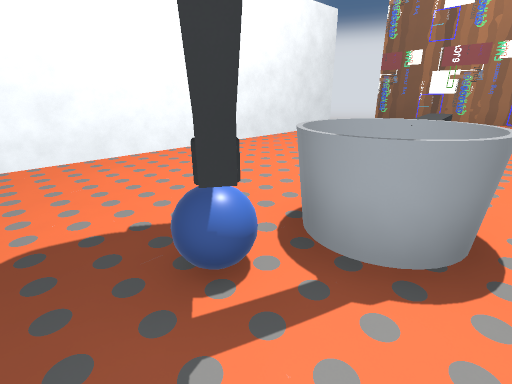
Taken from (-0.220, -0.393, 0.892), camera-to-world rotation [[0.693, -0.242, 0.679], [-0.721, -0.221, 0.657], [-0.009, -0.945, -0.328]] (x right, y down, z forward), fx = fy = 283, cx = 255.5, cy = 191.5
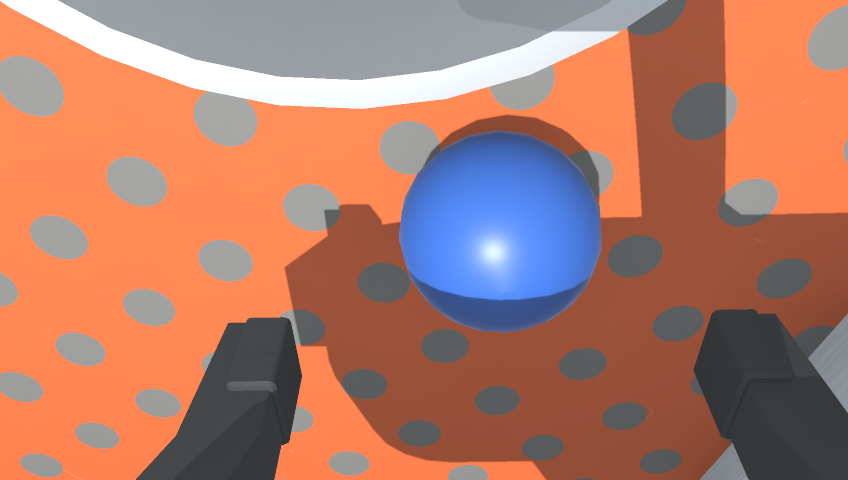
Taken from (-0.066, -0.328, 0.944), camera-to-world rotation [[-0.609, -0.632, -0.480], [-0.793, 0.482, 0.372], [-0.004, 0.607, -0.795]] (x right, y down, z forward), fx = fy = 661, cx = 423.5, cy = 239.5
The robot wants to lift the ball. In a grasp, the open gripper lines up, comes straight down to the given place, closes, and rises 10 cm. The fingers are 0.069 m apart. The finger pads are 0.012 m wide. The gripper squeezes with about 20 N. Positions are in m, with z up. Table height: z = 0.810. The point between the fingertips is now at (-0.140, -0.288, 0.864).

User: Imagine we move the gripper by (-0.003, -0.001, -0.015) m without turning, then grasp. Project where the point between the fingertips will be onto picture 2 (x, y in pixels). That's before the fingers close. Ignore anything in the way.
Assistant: (503, 293)

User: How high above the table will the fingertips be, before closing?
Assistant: 0.039 m

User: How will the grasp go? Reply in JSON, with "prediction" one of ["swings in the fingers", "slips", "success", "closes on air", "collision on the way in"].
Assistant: {"prediction": "slips"}

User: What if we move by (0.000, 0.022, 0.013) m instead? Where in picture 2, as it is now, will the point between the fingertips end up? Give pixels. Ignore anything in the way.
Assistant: (392, 455)

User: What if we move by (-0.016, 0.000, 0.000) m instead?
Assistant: (546, 393)
